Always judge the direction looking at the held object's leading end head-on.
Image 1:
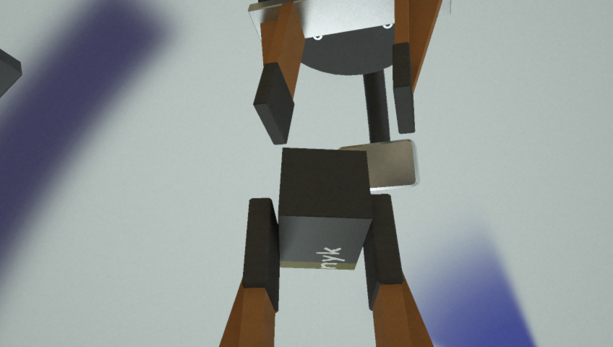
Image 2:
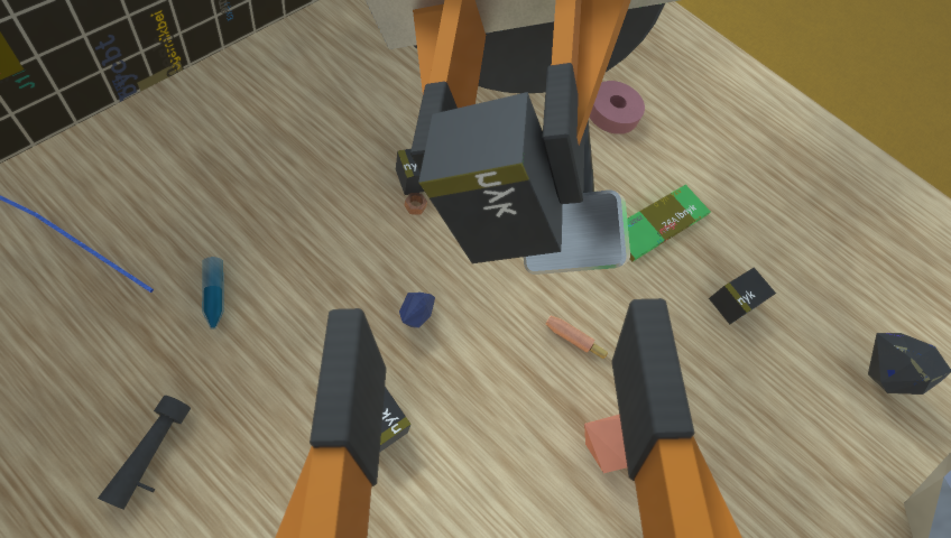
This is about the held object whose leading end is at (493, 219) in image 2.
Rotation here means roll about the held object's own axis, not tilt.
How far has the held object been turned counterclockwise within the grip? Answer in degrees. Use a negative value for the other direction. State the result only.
5

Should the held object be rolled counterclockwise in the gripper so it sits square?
No
